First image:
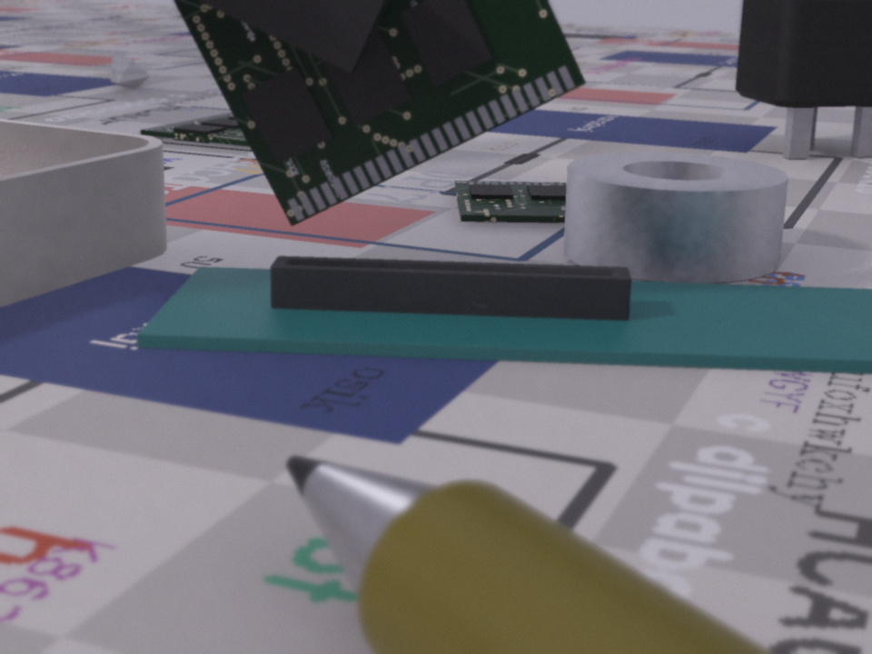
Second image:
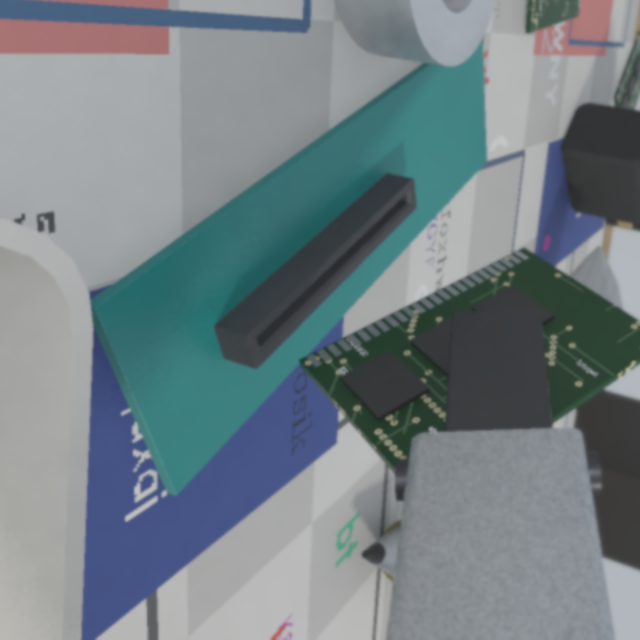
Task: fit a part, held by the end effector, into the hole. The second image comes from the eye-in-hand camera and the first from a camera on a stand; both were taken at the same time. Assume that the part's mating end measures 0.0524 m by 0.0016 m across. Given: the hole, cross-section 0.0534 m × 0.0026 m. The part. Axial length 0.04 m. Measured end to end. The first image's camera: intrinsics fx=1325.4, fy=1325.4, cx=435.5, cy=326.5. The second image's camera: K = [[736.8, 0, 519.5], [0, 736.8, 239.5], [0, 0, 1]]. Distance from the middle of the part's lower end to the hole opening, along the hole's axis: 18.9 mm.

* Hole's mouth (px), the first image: (450, 267)
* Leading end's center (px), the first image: (436, 156)
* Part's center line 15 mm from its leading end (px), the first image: (394, 70)
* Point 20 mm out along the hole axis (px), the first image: (453, 147)
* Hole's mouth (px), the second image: (345, 261)
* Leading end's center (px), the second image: (421, 300)
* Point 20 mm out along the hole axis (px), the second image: (432, 283)
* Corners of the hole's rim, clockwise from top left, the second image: (259, 338), (409, 193), (410, 203), (262, 348)
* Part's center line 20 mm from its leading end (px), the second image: (484, 352)
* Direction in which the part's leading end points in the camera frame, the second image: [-0.65, -0.40, 0.65]
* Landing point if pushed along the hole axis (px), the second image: (340, 279)
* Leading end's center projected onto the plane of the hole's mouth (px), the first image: (434, 270)
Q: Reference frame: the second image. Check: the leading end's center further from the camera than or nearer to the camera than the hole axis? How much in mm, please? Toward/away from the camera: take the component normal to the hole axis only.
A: 0.0 mm
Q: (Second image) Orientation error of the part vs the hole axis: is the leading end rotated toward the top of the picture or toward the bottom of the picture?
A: Up
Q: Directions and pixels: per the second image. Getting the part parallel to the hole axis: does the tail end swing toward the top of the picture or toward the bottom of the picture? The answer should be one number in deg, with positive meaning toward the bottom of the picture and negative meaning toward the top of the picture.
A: -17
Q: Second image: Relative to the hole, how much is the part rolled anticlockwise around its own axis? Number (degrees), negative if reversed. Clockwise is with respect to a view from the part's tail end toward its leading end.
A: 0
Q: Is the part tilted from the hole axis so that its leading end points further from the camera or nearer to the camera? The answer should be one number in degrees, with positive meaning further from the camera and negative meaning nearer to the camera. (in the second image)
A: 22
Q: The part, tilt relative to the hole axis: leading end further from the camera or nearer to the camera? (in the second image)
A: Further
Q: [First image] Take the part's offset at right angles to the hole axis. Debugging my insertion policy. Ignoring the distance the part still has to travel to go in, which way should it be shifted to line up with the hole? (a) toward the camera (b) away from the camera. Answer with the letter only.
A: b
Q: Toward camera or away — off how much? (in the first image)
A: 2.6 mm toward the camera.
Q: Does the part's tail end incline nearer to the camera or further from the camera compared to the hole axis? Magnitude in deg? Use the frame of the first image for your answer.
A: 3° further
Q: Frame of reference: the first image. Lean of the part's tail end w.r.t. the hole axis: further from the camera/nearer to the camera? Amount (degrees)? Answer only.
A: 3° further
